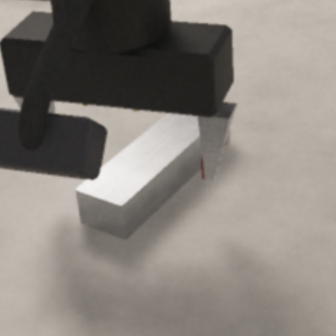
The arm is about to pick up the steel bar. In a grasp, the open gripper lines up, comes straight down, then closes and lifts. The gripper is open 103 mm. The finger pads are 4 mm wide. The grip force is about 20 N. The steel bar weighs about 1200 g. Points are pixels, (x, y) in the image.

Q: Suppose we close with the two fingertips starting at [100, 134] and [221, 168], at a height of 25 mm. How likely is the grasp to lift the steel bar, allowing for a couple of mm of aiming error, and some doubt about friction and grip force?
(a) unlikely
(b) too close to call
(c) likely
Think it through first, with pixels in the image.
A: Way in: clear.
The fingers overlap it by 4 mm from their tips.
Width at the pads: 37 mm
Once gripped, the pads press on it head-on.
Weight: about 1200 g
Center of mass: [158, 163], 2 mm horizontally from the middle of where it's gripped
The pads can hold that.
Answer: c
